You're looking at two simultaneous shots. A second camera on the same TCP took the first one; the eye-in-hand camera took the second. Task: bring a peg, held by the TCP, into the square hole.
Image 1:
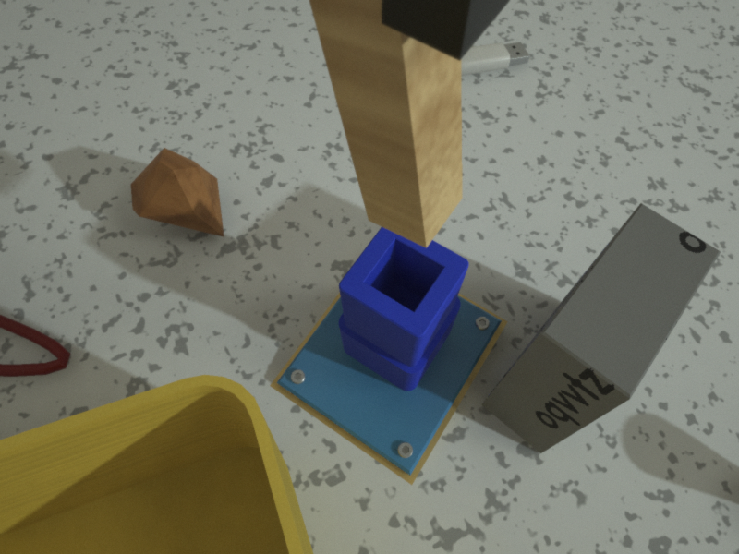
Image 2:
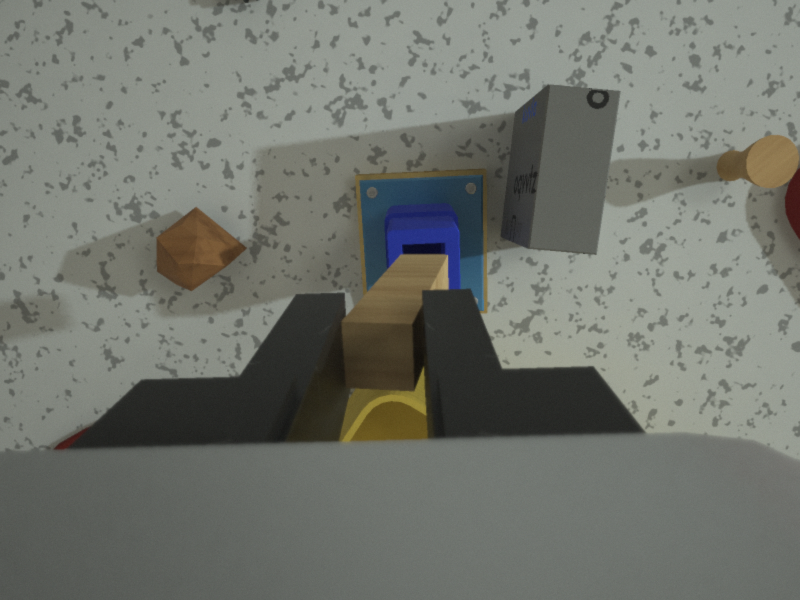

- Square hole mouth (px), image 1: [404, 274]
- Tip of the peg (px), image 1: [415, 209]
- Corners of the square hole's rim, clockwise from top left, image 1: [395, 238], [444, 266], [413, 311], [364, 281]
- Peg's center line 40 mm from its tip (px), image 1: [393, 49]
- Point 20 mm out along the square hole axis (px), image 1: [408, 237]
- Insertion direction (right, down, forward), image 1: [0.00, 0.42, 0.91]
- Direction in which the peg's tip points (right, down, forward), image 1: [0.15, 0.50, 0.85]
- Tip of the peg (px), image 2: [424, 277]
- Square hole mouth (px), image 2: [424, 264]
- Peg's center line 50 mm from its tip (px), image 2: [392, 332]
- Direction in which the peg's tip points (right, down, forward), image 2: [0.18, -0.28, 0.94]
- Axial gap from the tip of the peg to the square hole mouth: 28.5 mm
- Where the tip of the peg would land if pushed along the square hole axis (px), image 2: [422, 257]
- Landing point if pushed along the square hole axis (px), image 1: [408, 265]
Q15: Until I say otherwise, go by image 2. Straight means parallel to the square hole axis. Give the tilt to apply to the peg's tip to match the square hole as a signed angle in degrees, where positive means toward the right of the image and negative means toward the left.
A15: -10°
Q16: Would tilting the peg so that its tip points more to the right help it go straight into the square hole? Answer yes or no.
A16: no
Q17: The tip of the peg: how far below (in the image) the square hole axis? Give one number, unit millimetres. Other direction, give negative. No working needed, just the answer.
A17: -2.5
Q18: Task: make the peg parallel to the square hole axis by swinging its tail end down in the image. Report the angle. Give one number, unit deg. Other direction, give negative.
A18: 0
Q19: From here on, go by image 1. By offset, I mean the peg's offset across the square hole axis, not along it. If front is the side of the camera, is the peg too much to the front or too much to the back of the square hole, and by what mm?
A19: Too much to the back, 2.5 mm.
